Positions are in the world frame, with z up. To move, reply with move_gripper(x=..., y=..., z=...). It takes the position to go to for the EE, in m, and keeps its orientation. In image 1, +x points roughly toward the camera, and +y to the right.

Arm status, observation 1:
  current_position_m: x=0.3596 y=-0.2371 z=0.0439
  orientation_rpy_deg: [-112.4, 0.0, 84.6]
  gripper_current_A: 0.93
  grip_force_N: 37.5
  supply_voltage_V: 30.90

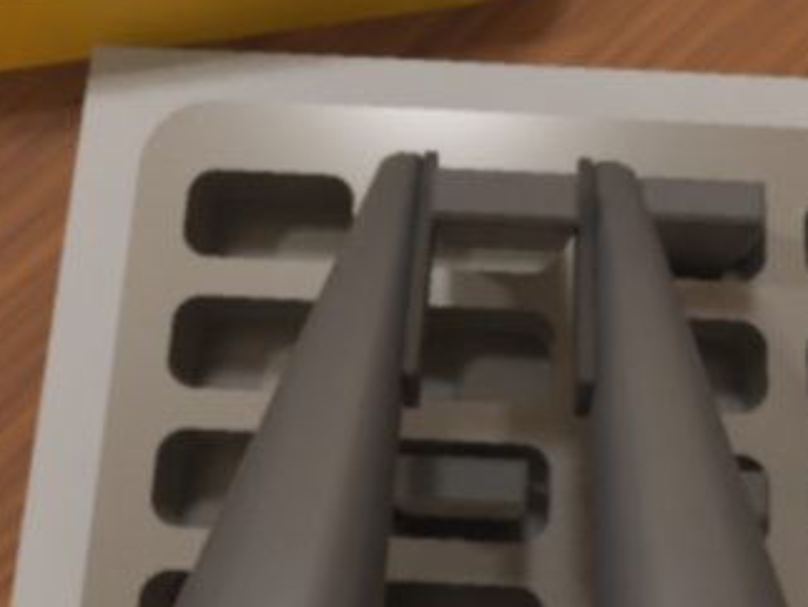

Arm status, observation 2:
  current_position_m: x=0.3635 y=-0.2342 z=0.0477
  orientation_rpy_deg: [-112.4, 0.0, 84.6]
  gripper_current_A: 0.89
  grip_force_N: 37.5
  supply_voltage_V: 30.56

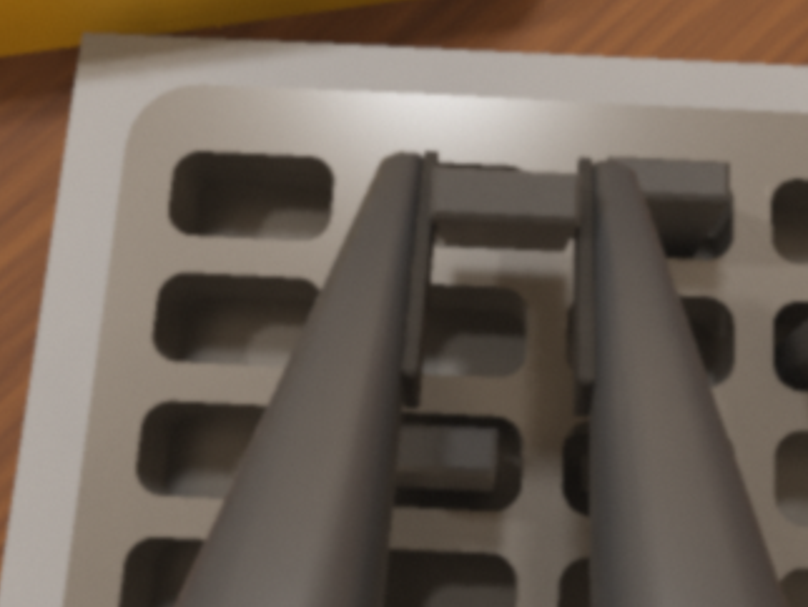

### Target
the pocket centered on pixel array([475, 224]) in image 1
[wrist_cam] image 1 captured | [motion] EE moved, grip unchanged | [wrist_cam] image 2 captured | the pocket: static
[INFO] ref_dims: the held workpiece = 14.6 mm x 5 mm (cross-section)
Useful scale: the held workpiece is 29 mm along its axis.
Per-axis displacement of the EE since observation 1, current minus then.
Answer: x=0.0039 y=0.0029 z=0.0038
